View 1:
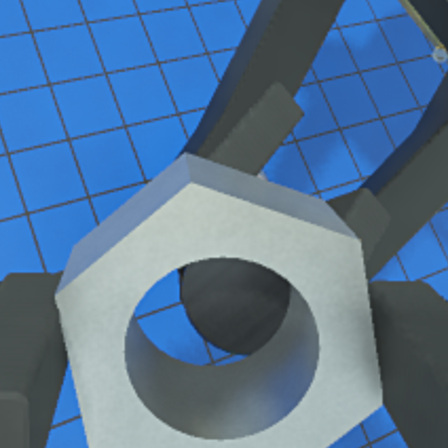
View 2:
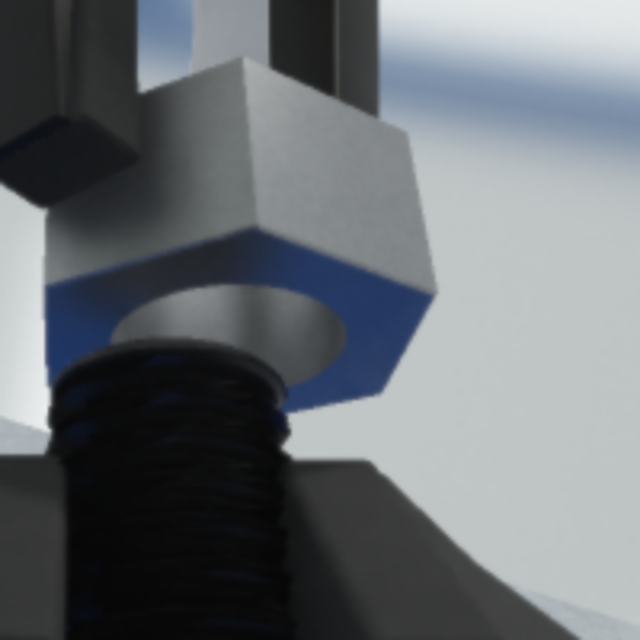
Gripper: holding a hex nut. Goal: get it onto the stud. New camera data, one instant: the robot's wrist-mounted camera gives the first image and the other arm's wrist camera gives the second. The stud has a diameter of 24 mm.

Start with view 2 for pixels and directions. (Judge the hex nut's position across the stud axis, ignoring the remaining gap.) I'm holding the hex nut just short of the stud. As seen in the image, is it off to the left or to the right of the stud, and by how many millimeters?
To the right, 6 mm

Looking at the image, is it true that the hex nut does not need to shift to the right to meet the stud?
Yes

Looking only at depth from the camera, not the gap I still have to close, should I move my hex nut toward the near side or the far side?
Toward the near side.
